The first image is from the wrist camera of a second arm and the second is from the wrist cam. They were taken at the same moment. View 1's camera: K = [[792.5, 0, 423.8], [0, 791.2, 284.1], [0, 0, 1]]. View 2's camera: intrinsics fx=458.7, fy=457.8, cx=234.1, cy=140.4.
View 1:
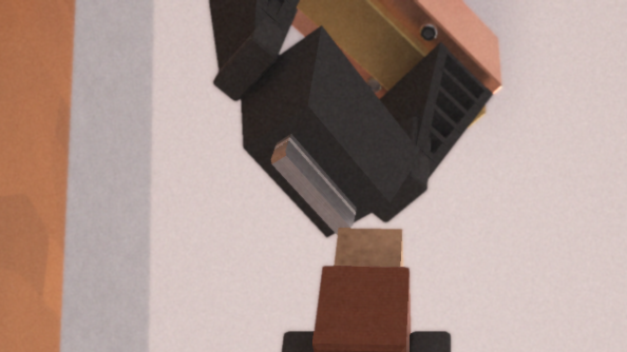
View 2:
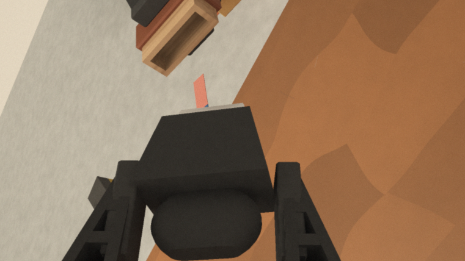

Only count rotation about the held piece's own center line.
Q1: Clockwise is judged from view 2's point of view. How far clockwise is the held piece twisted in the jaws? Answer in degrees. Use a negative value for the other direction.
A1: -11
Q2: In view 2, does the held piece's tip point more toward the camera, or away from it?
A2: away
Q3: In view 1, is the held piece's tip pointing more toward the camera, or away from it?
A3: toward
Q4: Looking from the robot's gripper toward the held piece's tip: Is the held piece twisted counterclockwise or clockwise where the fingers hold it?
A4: counterclockwise
